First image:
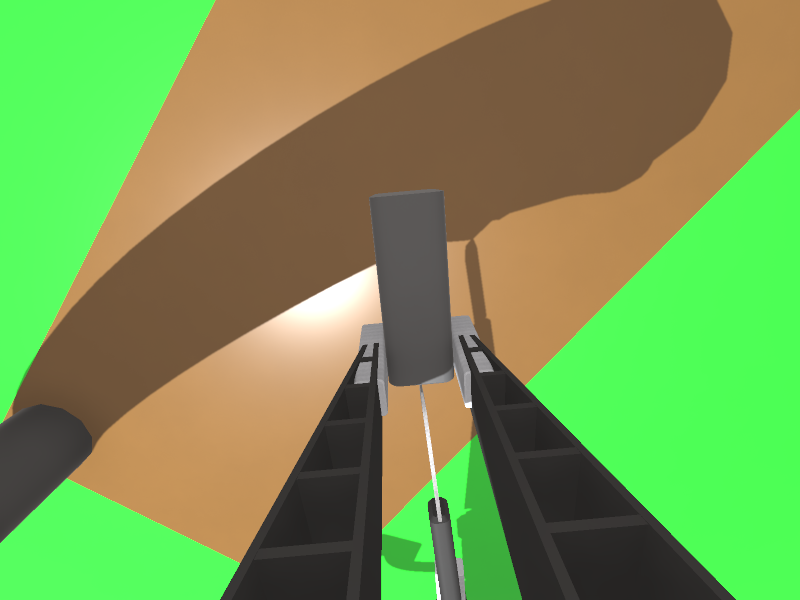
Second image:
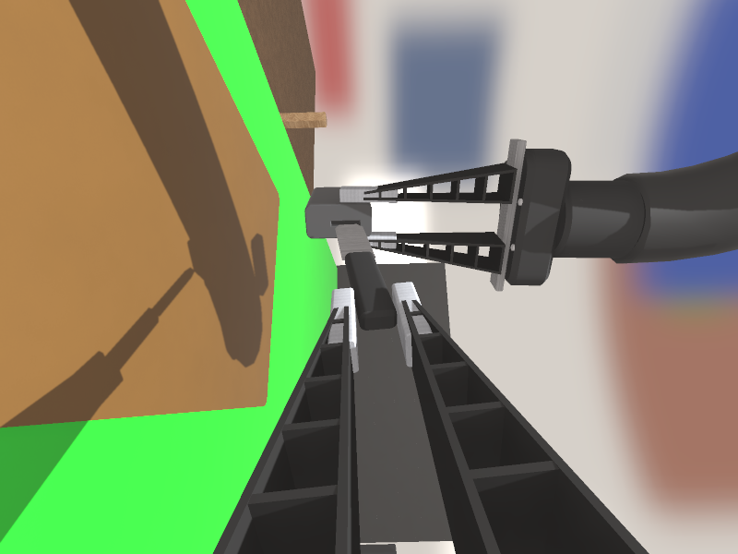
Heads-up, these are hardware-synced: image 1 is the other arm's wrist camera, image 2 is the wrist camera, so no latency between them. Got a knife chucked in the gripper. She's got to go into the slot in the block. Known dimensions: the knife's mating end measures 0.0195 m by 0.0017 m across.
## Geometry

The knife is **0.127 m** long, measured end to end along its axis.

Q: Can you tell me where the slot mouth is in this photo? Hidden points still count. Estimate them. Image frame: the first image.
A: (422, 362)

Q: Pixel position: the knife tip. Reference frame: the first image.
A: (420, 386)

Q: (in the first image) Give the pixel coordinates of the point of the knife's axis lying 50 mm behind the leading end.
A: (435, 487)

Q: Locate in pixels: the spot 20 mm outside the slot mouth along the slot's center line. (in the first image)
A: (426, 402)

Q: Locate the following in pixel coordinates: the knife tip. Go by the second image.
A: (348, 224)

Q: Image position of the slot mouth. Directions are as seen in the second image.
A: (345, 223)

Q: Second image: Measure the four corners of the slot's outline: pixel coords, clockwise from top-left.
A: (331, 221), (359, 220), (359, 225), (331, 226)

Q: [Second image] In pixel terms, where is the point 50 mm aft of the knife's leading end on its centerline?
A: (356, 251)

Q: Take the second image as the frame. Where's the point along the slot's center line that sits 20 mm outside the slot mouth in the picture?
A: (345, 231)

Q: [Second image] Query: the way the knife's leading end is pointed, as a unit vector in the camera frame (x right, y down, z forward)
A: [-0.16, -0.45, 0.88]

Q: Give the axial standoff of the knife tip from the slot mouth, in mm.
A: 10.4 mm

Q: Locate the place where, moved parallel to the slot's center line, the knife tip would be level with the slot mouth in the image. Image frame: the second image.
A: (348, 221)

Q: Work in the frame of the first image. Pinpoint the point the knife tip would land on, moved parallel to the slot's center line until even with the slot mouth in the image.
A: (419, 364)

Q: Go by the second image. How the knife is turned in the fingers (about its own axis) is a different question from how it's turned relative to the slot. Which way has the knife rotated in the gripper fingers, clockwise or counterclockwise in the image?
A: Clockwise

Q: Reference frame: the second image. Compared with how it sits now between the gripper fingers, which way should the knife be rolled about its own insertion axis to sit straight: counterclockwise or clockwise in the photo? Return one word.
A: counterclockwise

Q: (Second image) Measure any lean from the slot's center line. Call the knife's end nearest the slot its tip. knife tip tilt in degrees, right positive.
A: -6

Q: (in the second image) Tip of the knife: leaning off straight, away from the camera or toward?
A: Toward

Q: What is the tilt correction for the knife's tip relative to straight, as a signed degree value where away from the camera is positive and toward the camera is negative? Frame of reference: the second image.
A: +3°

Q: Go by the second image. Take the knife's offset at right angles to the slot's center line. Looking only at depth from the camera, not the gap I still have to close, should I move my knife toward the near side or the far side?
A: Toward the far side.

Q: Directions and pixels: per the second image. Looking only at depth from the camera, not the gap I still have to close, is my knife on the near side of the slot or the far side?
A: It's on the near side.

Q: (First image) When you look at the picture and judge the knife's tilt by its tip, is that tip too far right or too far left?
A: The tip is too far left.
